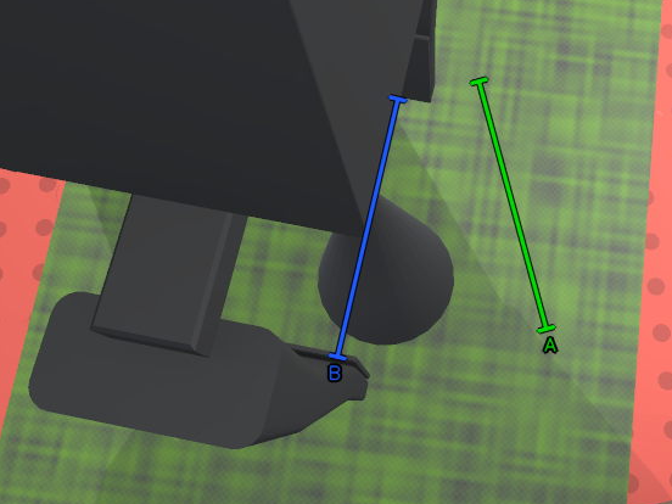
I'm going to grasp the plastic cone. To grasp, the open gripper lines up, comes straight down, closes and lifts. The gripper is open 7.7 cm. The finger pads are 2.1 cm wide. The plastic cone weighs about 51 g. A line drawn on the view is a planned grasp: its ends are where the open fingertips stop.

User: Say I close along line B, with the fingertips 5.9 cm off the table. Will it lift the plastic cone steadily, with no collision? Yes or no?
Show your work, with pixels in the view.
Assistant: Open fingertips: [337, 356] and [397, 99]
Way in: clear.
The fingers overlap it by 2.3 cm from their tips.
Width at the pads: 1.7 cm
Once gripped, the pads press on it about 15° from head-on.
Weight: about 51 g
Center of mass: [380, 259], 0.0 cm horizontally from the middle of where it's gripped
The pads can hold that.
Answer: Yes
